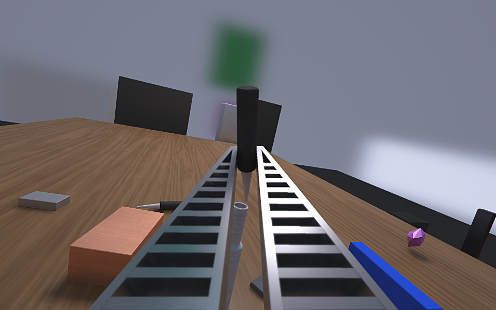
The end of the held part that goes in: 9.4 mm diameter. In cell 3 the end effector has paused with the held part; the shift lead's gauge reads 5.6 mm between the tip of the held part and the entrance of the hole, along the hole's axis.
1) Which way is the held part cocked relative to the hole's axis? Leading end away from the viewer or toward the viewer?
away
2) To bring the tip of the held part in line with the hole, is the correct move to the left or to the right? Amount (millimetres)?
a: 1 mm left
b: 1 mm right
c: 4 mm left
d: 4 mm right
c
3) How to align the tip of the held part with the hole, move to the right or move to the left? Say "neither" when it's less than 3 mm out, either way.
left
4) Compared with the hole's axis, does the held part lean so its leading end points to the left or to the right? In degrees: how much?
9° right
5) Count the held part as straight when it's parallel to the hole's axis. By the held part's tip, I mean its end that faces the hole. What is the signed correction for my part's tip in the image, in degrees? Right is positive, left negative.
-9°
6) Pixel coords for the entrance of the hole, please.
[240, 205]
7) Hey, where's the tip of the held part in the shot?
[246, 201]
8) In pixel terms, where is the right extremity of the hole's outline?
[246, 206]
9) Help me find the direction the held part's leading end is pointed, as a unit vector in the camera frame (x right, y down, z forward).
[-0.02, 0.88, 0.47]
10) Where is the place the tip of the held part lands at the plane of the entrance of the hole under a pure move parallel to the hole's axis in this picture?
[244, 207]
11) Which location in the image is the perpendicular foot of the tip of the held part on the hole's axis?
[241, 199]
